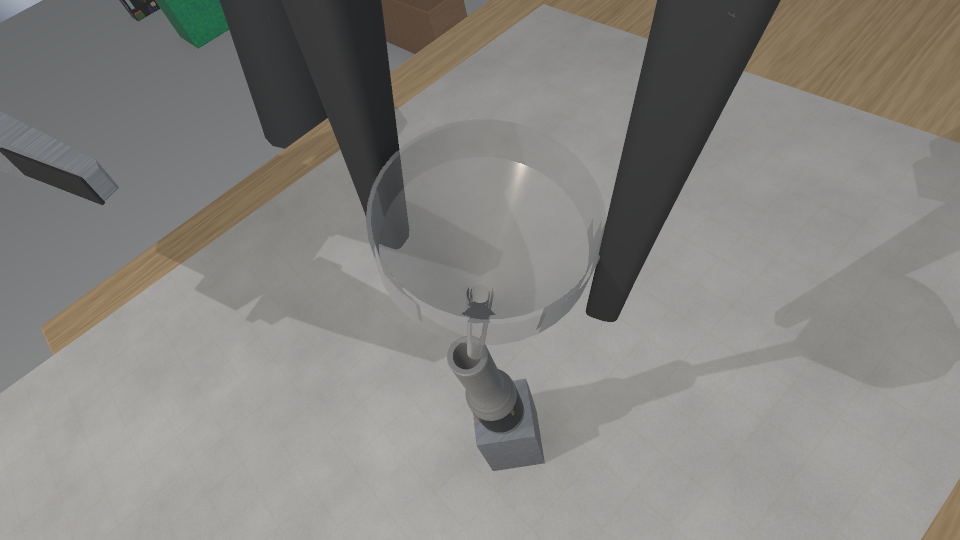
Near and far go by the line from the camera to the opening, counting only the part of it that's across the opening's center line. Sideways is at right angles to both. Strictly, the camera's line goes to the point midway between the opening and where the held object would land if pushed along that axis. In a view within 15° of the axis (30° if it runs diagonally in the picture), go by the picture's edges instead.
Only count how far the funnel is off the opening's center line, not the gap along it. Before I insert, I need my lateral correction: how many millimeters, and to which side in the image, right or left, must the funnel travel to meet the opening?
2.6 mm, left

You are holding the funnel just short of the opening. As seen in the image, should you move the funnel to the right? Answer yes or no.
No

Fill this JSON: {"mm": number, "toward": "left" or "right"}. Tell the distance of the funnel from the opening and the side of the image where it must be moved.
{"mm": 2.6, "toward": "left"}

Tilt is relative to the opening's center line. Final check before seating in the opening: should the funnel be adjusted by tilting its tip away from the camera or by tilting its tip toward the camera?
It should be adjusted by tilting its tip 8.8° toward the camera.

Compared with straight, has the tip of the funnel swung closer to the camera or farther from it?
farther

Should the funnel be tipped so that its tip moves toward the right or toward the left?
Its tip should move toward the right.
